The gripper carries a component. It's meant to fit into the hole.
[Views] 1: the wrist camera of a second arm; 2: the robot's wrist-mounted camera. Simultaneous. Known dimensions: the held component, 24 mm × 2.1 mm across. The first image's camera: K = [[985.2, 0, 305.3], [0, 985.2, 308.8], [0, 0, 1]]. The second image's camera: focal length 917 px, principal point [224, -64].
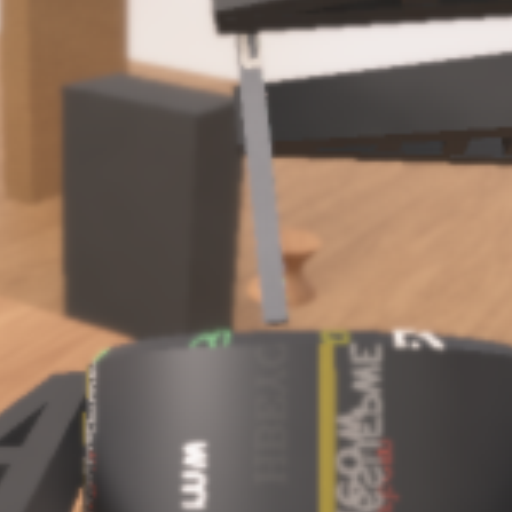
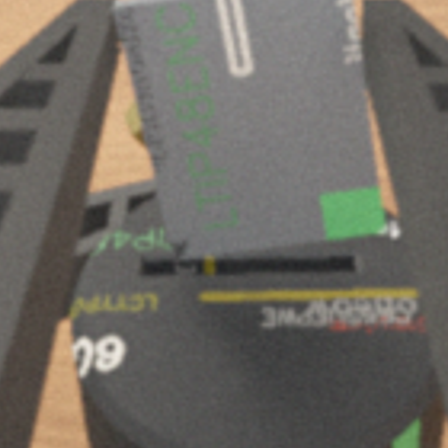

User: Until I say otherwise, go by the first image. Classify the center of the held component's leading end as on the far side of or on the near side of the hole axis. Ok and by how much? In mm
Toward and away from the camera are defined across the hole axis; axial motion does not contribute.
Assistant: Far side, 3.3 mm
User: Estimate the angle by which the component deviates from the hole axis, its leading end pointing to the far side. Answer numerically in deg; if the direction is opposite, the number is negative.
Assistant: +8
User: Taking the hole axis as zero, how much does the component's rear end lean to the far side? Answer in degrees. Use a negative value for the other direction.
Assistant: -8
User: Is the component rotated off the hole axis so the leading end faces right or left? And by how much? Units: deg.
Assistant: Right, 6°
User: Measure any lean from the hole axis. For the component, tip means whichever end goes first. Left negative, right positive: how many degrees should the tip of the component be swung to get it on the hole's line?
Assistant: -6°
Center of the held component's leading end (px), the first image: [277, 324]
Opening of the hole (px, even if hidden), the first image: [272, 358]
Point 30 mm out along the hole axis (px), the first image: [273, 58]
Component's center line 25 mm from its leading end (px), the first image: [252, 73]
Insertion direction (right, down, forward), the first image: [0.00, 0.99, -0.17]
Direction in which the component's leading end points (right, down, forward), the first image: [0.10, 0.99, -0.02]
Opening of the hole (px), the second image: [250, 263]
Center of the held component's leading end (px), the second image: [278, 241]
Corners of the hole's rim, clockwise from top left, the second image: [145, 257], [354, 253], [357, 269], [143, 273]
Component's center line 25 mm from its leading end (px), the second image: [241, 46]
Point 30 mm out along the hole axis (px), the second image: [243, 43]
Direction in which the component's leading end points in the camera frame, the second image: [0.17, 0.92, 0.34]
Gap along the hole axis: 3.7 mm
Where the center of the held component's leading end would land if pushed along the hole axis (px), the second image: [279, 265]
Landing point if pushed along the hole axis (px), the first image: [277, 362]
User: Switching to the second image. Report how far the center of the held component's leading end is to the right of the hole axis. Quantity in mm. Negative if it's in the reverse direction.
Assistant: +3.3
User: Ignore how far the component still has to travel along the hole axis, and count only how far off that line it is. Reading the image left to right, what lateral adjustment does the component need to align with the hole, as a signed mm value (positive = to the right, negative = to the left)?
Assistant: -3.3 mm
